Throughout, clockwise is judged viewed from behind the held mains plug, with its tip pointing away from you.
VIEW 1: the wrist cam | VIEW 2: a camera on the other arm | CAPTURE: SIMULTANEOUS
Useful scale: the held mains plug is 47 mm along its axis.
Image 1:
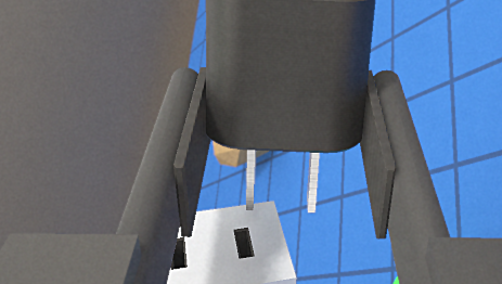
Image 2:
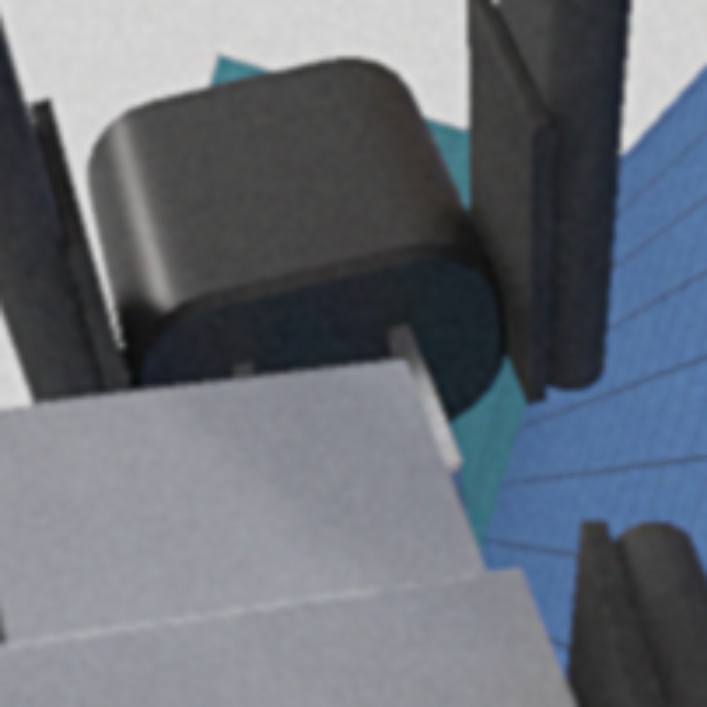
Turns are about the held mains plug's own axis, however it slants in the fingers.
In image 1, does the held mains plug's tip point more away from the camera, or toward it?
Away
